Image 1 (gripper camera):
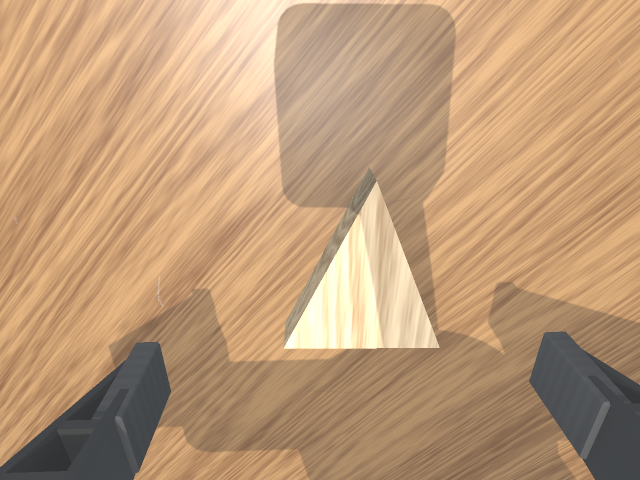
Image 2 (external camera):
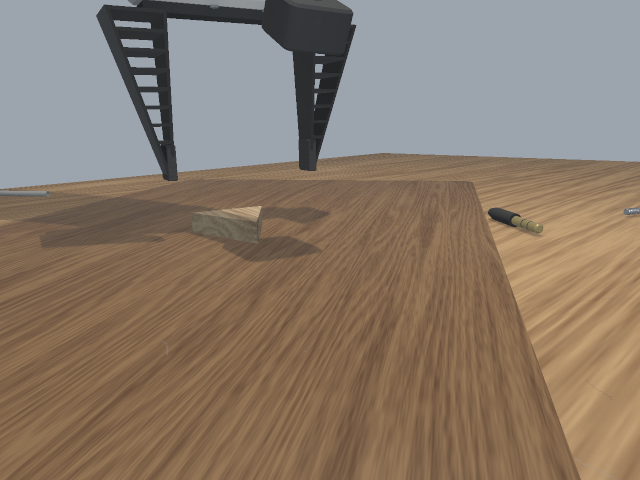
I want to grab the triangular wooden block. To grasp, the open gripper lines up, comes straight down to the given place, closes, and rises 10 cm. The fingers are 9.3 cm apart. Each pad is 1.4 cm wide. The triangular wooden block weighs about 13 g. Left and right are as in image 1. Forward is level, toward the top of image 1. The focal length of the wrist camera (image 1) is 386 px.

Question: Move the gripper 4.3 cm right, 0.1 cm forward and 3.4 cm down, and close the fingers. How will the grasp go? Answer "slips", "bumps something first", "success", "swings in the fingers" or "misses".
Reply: bumps something first

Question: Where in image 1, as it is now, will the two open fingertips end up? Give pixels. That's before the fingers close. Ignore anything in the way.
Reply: (331, 287) and (607, 281)
